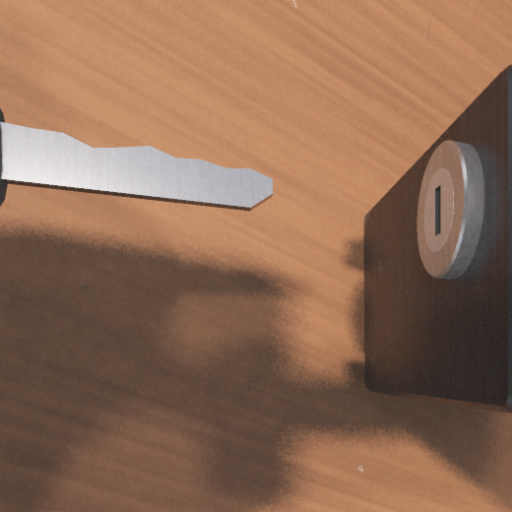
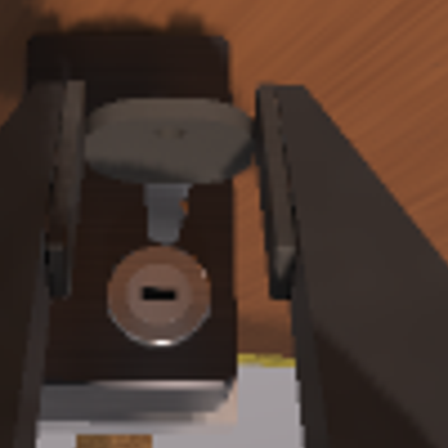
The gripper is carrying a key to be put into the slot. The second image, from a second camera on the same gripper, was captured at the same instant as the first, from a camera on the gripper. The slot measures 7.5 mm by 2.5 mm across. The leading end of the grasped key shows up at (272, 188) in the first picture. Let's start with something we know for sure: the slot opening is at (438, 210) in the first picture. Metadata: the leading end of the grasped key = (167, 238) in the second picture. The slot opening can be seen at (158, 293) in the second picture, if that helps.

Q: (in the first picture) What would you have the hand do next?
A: Move the key 4 mm nearer to the camera. Then slide it straight in.
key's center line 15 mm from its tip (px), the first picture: (152, 172)
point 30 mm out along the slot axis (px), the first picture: (230, 183)
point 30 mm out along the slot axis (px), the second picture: (159, 249)
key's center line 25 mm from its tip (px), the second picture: (168, 188)
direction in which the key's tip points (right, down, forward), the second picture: [-0.02, 0.49, 0.87]
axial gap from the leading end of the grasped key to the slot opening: 24 mm
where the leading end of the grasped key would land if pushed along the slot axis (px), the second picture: (165, 275)
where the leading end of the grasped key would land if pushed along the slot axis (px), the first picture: (429, 208)
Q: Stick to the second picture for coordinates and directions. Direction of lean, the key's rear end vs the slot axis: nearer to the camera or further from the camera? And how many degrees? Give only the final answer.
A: 0°
